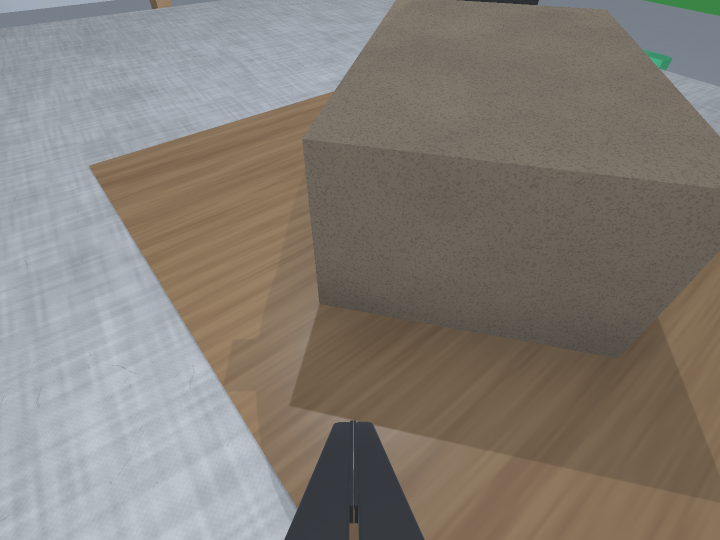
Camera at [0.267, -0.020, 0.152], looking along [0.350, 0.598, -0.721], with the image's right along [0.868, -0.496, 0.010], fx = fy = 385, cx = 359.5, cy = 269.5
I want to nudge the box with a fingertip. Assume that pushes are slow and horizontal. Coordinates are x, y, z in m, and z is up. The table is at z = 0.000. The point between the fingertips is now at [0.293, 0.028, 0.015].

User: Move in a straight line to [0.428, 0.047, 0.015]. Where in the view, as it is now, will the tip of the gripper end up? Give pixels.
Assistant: [567, 263]

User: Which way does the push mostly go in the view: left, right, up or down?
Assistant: right

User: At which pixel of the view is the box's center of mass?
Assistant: [483, 136]

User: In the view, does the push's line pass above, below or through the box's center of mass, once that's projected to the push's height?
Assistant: Below it

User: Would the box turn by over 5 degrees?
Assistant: Yes

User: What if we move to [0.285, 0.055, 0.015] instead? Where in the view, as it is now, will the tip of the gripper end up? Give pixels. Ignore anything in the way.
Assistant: [303, 377]

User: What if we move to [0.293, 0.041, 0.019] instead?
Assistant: [335, 391]

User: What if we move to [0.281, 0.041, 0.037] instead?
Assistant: [300, 382]

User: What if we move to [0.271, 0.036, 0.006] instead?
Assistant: [290, 448]

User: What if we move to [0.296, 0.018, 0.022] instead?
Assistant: [376, 441]

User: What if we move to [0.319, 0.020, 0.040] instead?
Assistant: [437, 378]
